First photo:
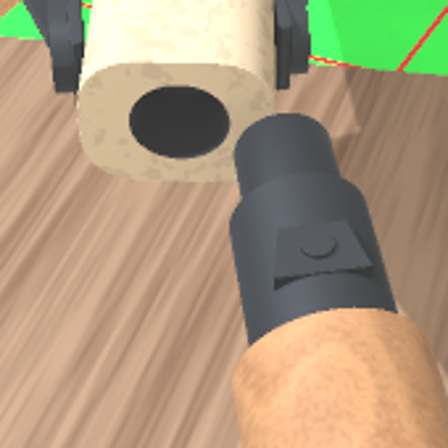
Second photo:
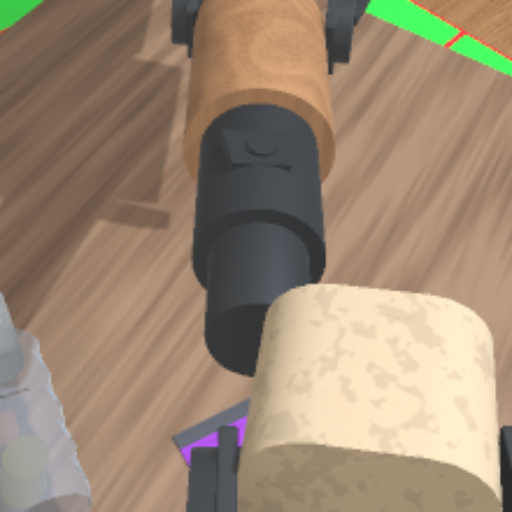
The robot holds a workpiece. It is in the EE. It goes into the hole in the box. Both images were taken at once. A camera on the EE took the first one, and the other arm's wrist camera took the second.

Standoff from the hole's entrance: 2 mm
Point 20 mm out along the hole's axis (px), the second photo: (381, 229)
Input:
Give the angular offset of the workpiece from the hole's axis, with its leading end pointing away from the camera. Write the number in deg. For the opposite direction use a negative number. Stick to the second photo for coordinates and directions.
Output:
-1
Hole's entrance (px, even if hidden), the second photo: (372, 354)
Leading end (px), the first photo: (281, 147)
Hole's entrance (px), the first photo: (179, 123)
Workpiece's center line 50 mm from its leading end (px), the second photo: (259, 89)
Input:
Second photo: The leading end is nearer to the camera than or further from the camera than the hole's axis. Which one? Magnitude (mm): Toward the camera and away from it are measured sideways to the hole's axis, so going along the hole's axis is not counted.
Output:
Further, 3 mm
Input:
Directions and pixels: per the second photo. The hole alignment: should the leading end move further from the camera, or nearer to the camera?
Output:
Nearer
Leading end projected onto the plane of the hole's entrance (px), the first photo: (281, 137)
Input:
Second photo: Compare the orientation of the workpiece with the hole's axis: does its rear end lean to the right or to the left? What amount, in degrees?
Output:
Left, 8 degrees
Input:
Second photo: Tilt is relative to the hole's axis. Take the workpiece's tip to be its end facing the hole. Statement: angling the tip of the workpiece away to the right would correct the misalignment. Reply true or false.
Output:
false
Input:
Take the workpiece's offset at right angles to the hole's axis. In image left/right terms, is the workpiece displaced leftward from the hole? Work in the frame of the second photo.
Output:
Yes
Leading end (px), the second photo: (258, 341)
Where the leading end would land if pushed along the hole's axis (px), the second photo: (256, 353)
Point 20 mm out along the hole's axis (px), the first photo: (171, 240)
